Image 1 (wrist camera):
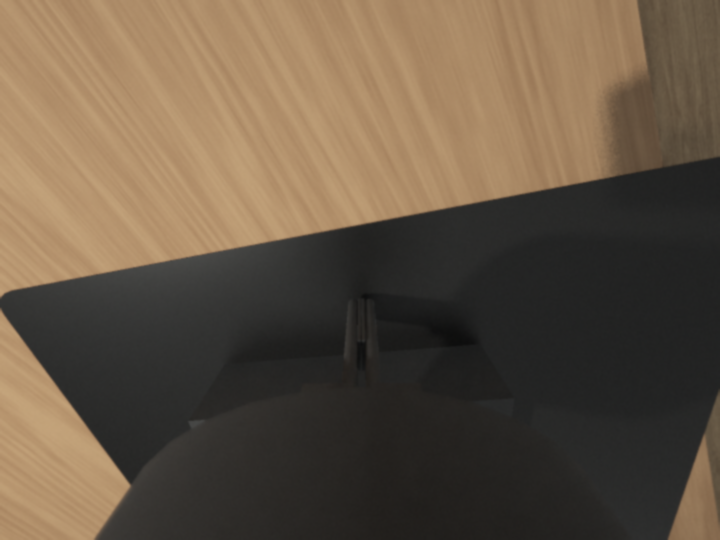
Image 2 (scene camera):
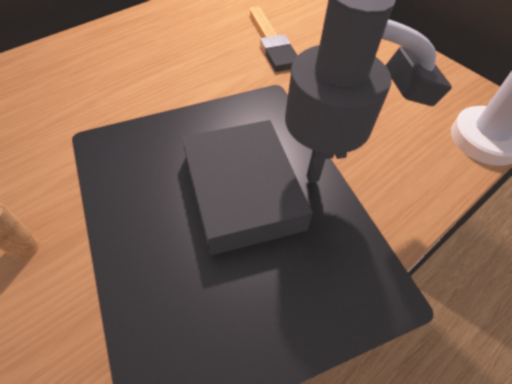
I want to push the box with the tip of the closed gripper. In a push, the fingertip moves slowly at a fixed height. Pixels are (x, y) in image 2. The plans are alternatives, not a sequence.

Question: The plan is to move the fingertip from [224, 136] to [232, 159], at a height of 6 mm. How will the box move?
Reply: It slides along with almost no turn.

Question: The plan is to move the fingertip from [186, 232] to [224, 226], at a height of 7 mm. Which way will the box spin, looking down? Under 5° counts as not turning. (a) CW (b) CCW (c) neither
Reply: b

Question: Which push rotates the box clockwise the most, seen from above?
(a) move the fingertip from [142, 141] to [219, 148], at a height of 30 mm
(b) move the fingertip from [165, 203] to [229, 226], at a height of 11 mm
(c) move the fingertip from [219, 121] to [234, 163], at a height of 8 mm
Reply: (a)

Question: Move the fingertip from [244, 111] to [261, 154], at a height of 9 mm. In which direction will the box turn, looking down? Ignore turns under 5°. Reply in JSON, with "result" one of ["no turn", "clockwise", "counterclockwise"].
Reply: {"result": "clockwise"}

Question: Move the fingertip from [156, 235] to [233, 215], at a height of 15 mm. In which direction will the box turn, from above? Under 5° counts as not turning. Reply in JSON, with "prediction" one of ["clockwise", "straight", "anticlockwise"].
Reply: {"prediction": "anticlockwise"}

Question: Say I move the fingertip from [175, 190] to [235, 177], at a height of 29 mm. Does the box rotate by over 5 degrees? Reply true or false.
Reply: false

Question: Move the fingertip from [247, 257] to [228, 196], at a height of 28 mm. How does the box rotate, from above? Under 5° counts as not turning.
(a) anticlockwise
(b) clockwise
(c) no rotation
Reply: b

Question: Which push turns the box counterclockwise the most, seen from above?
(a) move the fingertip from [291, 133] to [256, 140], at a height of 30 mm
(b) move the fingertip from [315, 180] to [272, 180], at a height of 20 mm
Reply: (a)

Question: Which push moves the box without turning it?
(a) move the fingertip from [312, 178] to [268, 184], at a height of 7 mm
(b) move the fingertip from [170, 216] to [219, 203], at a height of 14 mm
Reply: (a)
